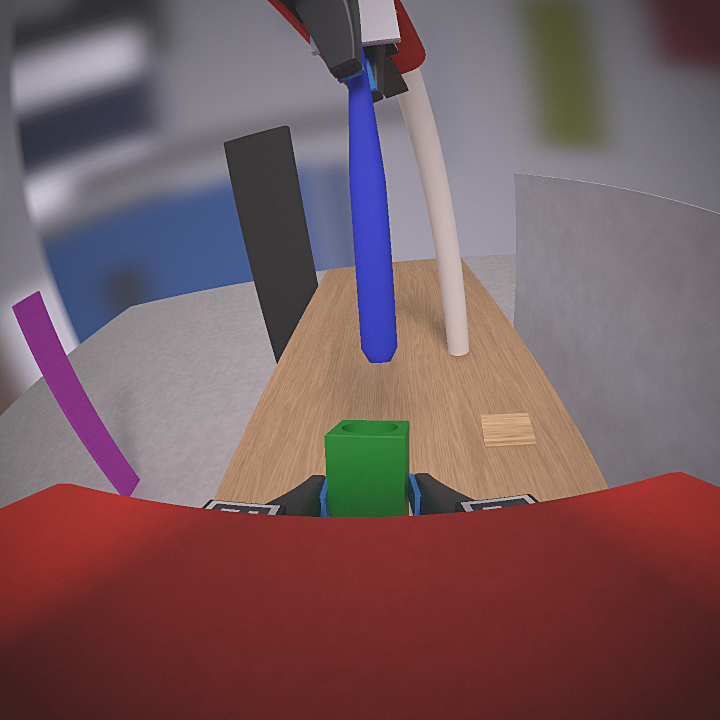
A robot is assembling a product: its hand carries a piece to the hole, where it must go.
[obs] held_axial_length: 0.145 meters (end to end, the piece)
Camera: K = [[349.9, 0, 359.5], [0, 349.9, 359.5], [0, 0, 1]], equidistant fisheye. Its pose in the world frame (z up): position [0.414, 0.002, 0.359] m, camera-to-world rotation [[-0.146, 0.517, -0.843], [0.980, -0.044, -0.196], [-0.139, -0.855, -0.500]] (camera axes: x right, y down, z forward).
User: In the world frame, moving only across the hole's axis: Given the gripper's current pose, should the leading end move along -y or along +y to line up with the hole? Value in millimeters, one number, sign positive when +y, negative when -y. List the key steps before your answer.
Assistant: Move right ≈ -3.4 mm, along [-0.12, 0.99, -0.10]
Move to the far side ≈ 0.7 mm, along [-0.87, -0.16, -0.46]
y: -3.4 × 0.99 + 0.7 × -0.16 = -3.5 mm
=> -3.5

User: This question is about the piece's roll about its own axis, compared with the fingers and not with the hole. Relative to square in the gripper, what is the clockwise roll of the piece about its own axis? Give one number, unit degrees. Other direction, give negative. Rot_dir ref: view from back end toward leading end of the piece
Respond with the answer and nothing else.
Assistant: -15

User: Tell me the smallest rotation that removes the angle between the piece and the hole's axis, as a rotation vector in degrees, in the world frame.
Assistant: [-1, -8, 0]

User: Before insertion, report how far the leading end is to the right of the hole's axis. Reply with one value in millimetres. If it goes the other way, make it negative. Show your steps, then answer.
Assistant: Leading end at (380, 361), hole at (369, 427)
Gap along the axis ≈ 19.9 mm
Pushed straight in, it lands at (381, 427)
Its miss has a component of 11.5 px right
Scale that way ≈ 3.34 px/mm
Offset = 11.5 / 3.34 = 3.4 mm
=> 3.4

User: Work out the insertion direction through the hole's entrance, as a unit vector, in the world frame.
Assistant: [0.47, -0.03, -0.88]

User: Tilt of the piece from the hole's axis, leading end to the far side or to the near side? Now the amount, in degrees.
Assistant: Far side, 8°

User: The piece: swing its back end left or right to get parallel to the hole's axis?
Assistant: Right

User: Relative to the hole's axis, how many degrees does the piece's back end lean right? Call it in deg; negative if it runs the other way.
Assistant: -2

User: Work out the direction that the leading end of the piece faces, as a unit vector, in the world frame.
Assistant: [0.34, -0.01, -0.94]

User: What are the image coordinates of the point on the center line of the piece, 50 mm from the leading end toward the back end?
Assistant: (368, 190)

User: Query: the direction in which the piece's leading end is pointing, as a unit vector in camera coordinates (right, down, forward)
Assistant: [0.07, 0.98, 0.19]

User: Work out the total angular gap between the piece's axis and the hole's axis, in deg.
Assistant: 8°
